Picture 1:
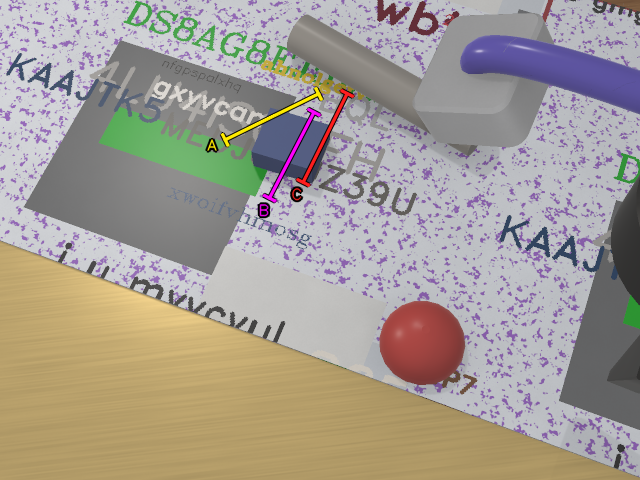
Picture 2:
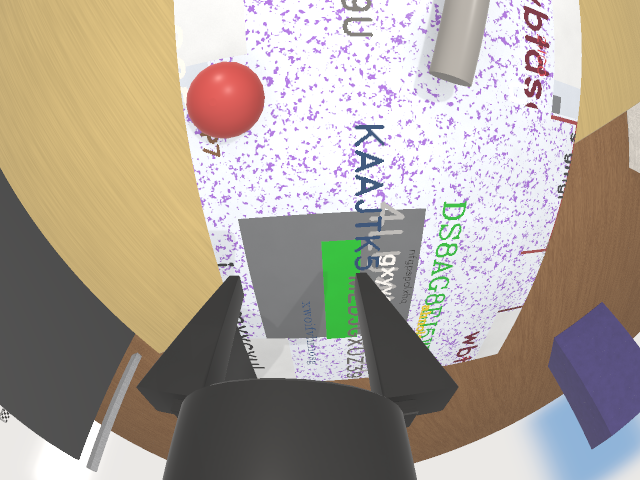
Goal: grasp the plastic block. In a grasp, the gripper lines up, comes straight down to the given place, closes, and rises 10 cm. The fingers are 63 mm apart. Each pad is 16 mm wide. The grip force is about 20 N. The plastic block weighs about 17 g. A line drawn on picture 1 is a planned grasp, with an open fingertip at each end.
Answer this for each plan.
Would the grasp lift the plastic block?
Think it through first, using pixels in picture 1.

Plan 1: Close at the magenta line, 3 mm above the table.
Open fingertips: (269, 198) and (313, 112)
Way in: clear.
The fingers overlap it by 14 mm from their tips.
Width at the pads: 31 mm
Once gripped, the pads press on it head-on.
Weight: about 17 g
Center of mass: (291, 145), 2 mm horizontally from the middle of where it's gripped
The pads can hold that.
Answer: Yes
